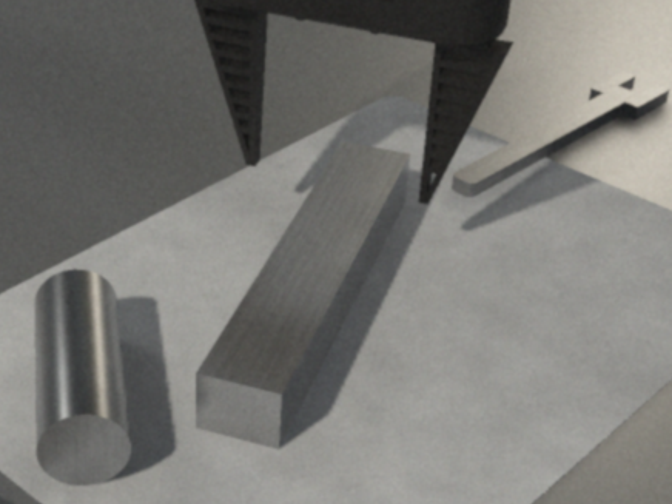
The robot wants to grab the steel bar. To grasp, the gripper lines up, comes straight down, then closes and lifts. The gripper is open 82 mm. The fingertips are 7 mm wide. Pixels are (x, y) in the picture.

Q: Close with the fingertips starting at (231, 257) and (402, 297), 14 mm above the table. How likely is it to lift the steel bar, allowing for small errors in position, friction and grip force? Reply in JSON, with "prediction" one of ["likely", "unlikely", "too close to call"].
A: {"prediction": "too close to call"}
